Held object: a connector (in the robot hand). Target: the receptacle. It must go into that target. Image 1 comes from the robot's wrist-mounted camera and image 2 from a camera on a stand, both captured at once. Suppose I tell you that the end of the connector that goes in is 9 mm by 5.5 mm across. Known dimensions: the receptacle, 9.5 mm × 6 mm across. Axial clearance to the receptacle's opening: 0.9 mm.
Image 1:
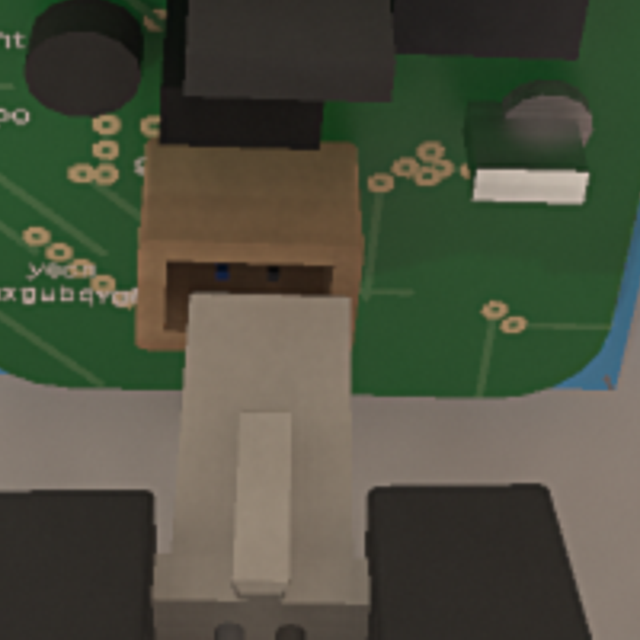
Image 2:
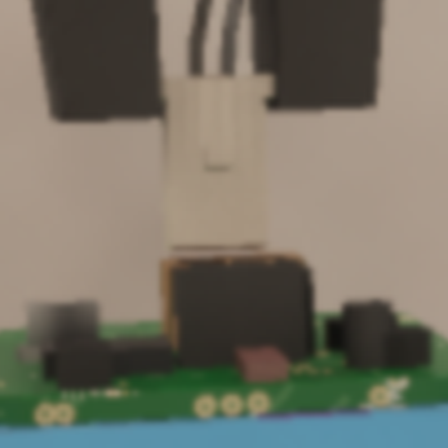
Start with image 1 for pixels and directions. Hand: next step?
Tilt the connector's tail end 2° right and 6° towards the camera, pivoting on its tip. Turn it 3° clockwise, as seen from its tail end. Shift the connector 1 mm left and 1 mm towards the camera. Then slide it straight in.
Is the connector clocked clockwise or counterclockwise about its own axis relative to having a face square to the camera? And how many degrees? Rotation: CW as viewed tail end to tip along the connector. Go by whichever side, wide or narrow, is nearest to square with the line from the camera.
1° counterclockwise
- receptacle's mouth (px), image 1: [247, 299]
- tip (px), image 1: [270, 319]
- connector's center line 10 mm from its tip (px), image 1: [264, 504]
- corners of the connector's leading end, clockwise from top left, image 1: [190, 289], [349, 293], [347, 347], [193, 344]
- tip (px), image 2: [216, 249]
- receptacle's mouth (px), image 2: [231, 259]
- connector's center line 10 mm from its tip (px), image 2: [213, 141]
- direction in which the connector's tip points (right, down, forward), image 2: [0.02, 0.99, -0.16]
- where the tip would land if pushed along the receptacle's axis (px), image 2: [216, 259]
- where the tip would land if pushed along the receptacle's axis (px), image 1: [269, 304]
